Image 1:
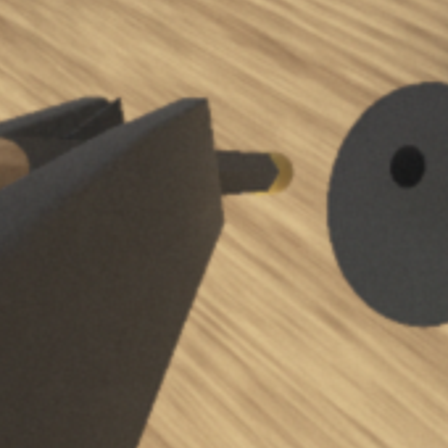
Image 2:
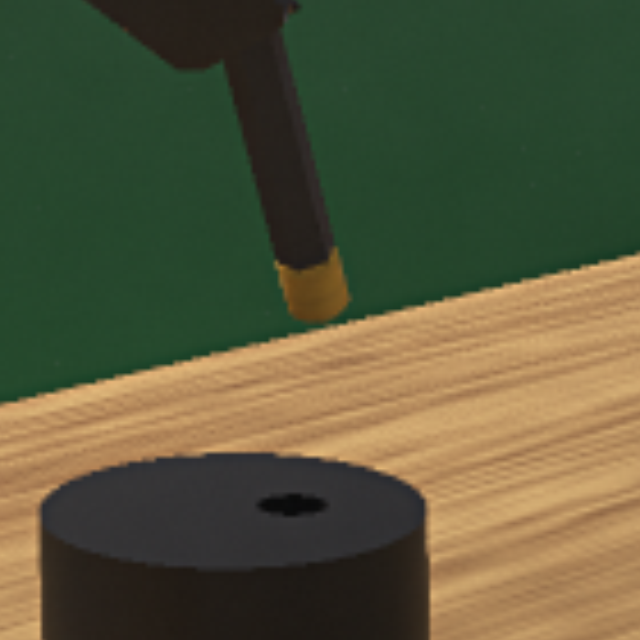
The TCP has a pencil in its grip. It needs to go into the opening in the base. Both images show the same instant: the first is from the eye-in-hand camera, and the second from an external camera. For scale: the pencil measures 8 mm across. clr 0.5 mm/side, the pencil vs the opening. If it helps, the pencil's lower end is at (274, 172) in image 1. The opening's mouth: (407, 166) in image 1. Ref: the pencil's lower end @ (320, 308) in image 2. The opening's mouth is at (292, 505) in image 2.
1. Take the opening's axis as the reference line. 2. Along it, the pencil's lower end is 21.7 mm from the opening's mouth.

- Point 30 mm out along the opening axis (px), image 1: (307, 160)
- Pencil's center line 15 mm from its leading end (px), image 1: (245, 173)
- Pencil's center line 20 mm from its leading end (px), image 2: (288, 184)
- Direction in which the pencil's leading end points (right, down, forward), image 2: [0.26, 0.82, 0.51]
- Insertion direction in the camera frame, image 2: [0.03, 0.99, 0.16]
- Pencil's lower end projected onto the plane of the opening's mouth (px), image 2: (323, 470)
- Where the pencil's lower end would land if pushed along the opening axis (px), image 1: (347, 175)

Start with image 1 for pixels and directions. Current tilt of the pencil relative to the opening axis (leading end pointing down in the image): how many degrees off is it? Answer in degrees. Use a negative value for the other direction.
-1

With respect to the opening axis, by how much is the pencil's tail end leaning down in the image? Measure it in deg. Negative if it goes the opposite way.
1

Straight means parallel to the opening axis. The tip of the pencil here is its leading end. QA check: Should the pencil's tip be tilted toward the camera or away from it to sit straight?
The tip should be tilted 26° toward the camera.

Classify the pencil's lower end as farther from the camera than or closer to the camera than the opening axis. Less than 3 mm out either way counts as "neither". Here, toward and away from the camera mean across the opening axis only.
Farther

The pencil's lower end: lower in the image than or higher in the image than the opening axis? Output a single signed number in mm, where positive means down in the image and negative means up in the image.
3

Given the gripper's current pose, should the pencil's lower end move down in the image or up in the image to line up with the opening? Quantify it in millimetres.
3 mm up
